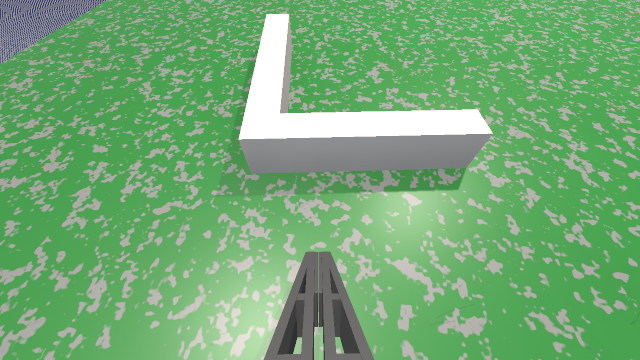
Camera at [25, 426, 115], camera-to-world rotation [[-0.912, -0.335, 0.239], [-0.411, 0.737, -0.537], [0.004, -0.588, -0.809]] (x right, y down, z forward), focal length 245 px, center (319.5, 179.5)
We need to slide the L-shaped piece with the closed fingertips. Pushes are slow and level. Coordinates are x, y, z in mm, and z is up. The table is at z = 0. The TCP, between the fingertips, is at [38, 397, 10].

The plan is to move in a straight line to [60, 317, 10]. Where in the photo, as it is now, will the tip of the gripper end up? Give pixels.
[340, 131]

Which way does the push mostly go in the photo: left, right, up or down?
up

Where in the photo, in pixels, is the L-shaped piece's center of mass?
[311, 101]

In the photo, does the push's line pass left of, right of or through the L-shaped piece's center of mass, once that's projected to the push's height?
Right of it

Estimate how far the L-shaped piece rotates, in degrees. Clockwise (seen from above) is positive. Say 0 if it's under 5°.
-6

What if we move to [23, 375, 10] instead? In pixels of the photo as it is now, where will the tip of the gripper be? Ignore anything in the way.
[368, 236]
